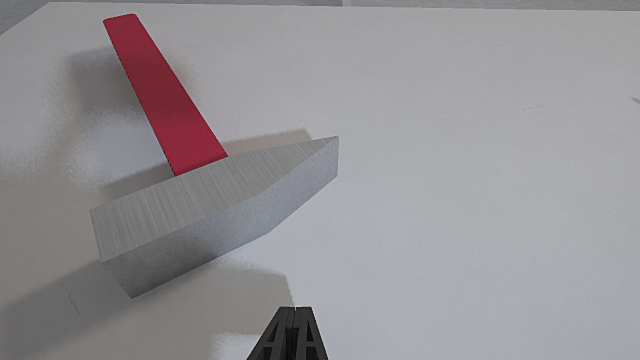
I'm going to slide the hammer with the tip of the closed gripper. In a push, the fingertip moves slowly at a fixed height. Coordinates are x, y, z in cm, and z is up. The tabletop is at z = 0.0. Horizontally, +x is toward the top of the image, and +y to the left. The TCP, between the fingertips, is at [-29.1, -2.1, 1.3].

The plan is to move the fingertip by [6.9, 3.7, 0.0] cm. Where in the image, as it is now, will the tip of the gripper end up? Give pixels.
[231, 195]

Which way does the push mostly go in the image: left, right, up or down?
up

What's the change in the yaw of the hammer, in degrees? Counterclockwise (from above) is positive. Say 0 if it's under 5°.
9

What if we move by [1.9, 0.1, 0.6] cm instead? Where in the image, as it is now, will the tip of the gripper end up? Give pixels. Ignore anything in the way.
[295, 276]

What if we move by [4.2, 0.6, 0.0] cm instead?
[287, 238]

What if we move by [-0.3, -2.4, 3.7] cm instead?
[366, 290]
